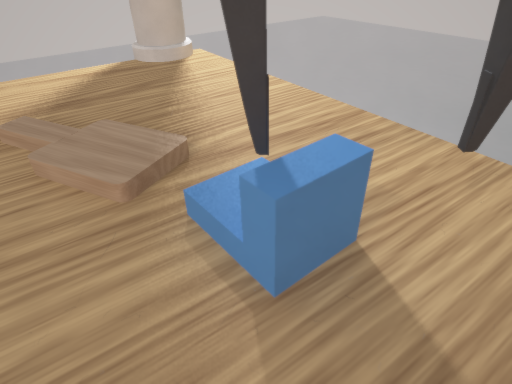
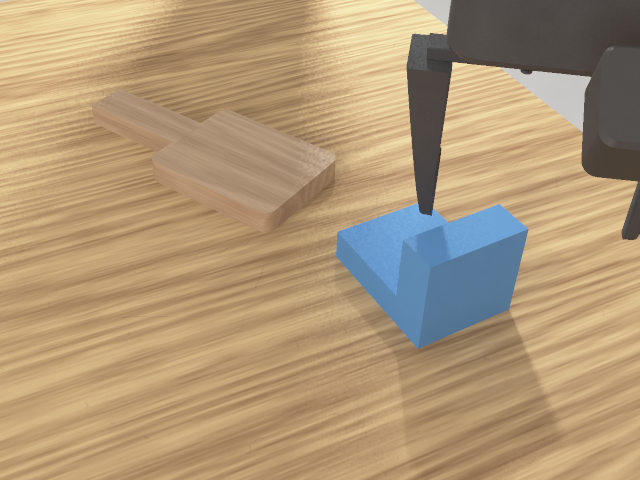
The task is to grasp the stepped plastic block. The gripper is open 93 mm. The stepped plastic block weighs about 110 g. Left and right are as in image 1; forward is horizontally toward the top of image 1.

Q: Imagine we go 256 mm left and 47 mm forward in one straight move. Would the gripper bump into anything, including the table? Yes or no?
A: No
